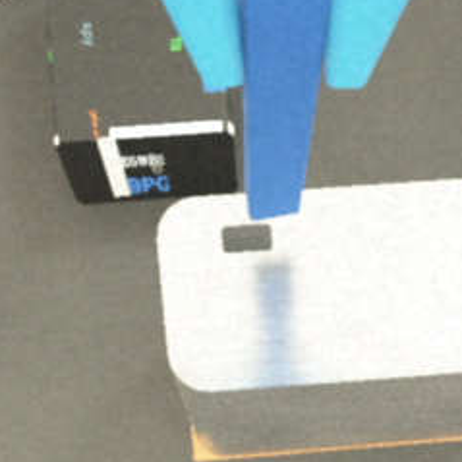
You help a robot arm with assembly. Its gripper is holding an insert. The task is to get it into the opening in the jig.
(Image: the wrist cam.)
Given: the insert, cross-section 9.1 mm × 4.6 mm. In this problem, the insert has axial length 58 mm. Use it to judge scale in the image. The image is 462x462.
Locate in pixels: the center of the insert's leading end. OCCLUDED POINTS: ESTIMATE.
[272, 204]
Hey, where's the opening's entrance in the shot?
[246, 238]
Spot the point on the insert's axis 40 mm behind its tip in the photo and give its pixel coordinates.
[282, 50]
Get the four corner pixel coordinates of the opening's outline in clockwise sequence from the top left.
[219, 226], [271, 222], [274, 250], [222, 254]
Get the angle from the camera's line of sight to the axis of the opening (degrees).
31°
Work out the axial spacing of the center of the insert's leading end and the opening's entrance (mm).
9.2 mm
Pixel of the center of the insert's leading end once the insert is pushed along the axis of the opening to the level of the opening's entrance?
[272, 236]
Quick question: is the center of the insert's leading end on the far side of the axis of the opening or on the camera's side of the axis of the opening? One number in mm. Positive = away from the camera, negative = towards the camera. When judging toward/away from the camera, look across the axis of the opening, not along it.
0.2
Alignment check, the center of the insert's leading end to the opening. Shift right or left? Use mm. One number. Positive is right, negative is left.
-4.8
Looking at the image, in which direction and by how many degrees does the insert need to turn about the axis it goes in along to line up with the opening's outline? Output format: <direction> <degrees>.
clockwise 6
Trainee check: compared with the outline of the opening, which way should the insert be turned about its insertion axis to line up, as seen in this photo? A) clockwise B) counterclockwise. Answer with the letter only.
A
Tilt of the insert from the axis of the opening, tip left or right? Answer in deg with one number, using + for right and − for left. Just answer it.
-1
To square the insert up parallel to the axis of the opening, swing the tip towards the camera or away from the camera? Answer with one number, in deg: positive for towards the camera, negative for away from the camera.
12
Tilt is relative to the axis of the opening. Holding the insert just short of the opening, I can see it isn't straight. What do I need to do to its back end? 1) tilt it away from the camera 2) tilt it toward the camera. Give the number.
1
